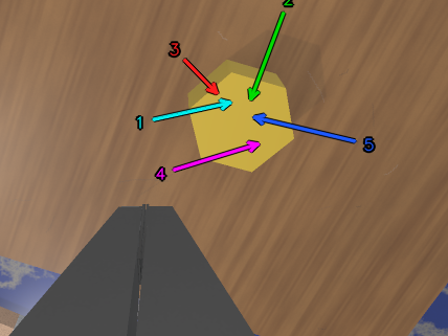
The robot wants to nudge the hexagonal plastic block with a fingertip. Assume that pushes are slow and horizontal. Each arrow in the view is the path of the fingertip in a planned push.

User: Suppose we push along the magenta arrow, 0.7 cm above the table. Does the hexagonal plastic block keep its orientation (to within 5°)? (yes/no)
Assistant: no
